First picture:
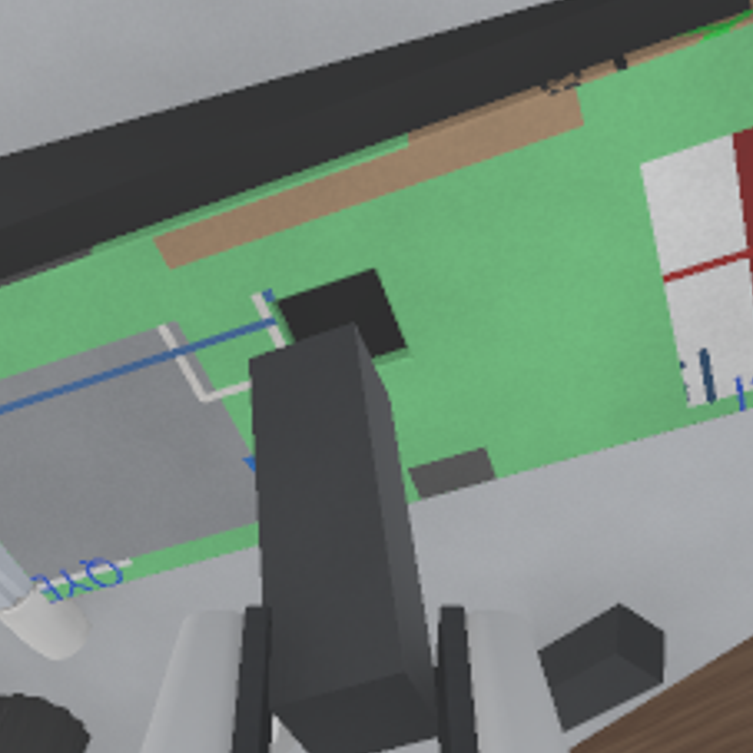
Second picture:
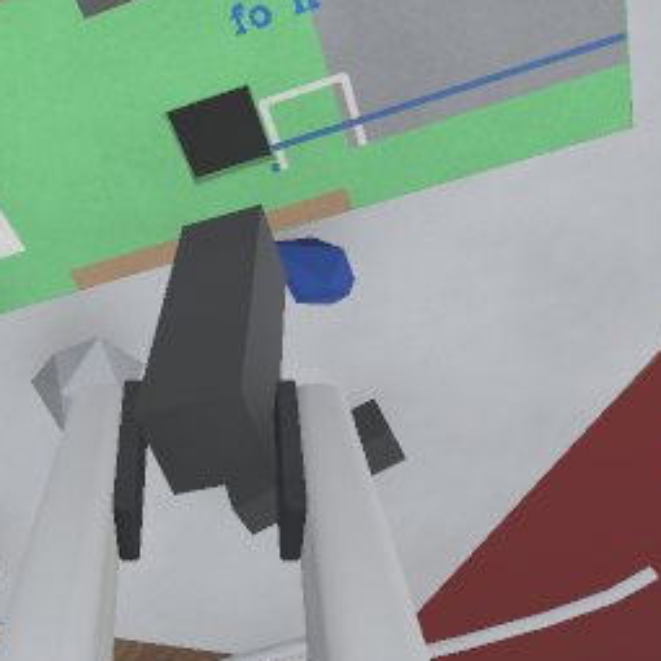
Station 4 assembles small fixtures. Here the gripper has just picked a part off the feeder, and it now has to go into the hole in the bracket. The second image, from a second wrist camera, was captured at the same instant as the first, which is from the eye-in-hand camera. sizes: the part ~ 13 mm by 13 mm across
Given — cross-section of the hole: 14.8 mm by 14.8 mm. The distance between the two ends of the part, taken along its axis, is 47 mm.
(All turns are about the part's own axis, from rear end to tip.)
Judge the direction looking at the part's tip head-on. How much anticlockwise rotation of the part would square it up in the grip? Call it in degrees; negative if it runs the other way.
20

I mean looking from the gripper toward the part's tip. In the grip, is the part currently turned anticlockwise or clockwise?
Anticlockwise
